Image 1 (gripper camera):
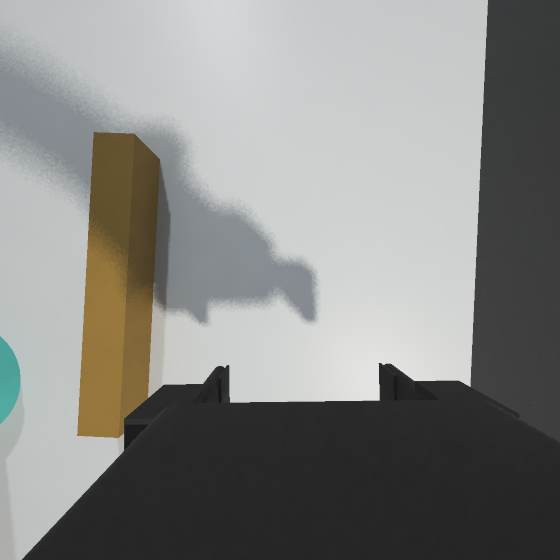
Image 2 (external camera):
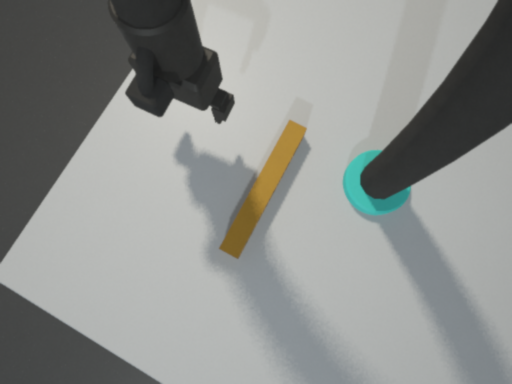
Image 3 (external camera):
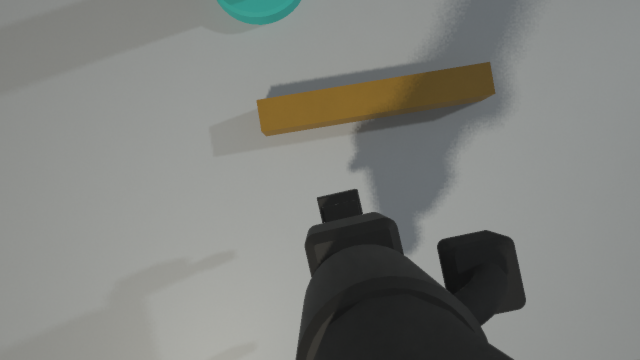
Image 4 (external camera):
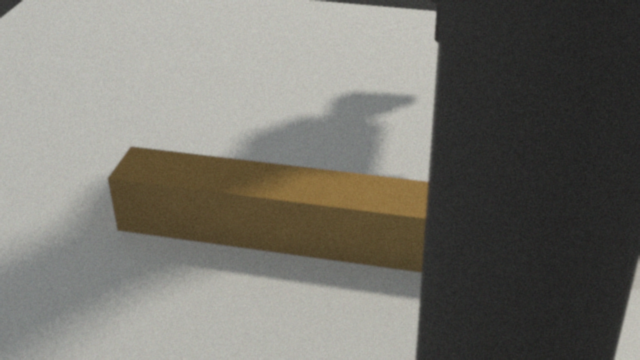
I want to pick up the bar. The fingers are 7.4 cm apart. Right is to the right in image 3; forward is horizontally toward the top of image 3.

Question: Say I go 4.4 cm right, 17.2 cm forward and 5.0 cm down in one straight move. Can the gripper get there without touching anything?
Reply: No.
